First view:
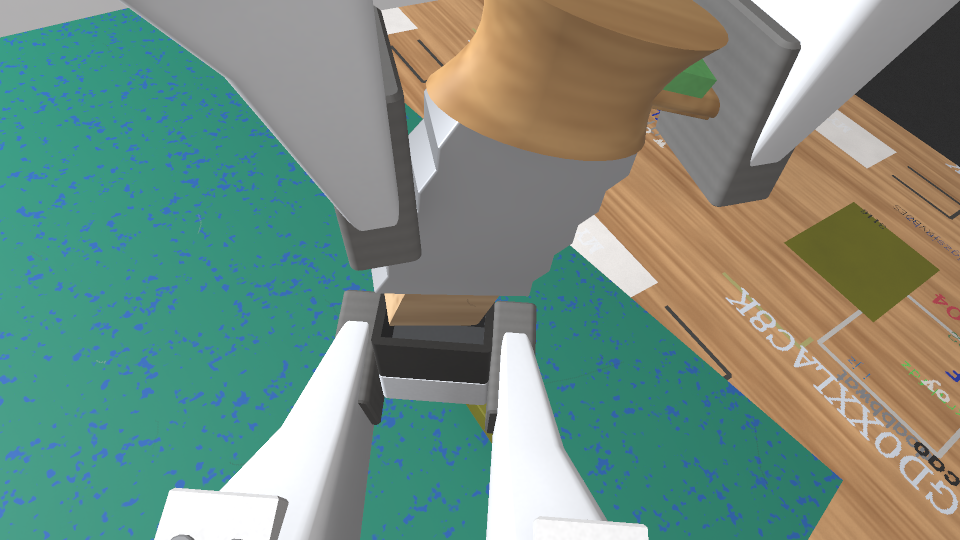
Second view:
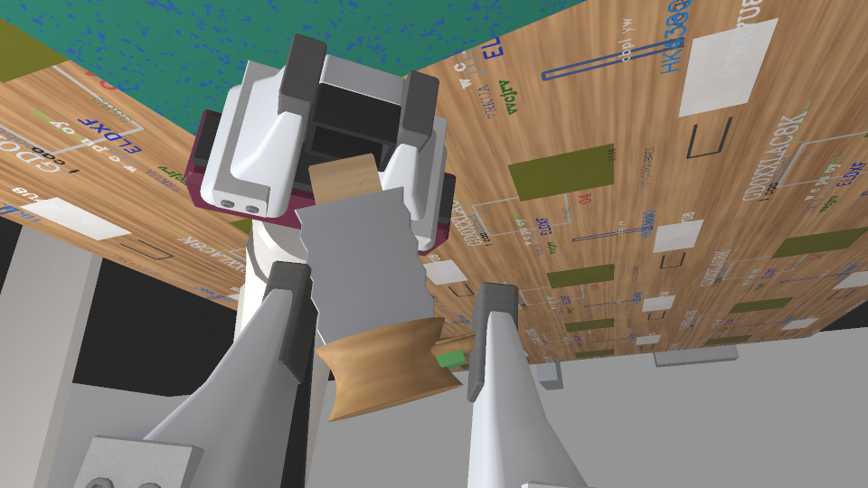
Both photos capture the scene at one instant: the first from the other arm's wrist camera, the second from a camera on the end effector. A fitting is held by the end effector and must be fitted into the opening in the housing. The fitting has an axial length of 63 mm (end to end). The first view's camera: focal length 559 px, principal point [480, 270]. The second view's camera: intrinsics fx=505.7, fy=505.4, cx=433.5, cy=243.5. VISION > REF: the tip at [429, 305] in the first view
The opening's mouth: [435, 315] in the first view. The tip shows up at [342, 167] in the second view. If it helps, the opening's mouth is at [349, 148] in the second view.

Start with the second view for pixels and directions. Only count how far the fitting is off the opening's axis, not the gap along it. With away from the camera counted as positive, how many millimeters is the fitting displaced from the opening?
1.5 mm

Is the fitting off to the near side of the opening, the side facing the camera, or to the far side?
far

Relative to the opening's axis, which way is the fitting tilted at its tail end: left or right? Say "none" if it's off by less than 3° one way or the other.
Right

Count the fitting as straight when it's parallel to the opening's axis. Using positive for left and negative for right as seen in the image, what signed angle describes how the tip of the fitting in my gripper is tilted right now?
20°

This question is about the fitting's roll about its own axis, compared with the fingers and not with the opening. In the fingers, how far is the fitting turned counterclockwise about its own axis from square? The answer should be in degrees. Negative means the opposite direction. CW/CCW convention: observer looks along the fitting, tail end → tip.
-1

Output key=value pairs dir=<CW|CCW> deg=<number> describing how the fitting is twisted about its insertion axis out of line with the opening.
dir=CCW deg=17

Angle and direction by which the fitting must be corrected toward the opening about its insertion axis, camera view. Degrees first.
17° clockwise
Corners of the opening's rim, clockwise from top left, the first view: [390, 288], [486, 295], [483, 344], [380, 336]
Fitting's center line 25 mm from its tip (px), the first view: [479, 222]
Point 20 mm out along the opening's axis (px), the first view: [432, 251]
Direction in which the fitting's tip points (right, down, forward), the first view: [-0.38, 0.56, 0.74]
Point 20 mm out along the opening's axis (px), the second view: [338, 210]
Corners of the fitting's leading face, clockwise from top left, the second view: [309, 165], [371, 153], [373, 169], [315, 181]
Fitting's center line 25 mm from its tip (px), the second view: [361, 250]
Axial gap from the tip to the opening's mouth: 5.7 mm
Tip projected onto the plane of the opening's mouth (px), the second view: [345, 150]
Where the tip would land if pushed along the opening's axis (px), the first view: [430, 321]

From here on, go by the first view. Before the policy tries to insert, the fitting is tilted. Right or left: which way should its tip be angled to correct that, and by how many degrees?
Right, 20 degrees

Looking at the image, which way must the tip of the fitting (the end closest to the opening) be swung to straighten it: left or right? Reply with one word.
right

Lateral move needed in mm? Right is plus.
1.0 mm

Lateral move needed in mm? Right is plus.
1.0 mm

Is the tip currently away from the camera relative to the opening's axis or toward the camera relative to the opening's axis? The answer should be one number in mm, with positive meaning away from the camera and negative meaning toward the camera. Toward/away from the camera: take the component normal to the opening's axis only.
-1.4

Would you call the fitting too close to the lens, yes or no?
Yes
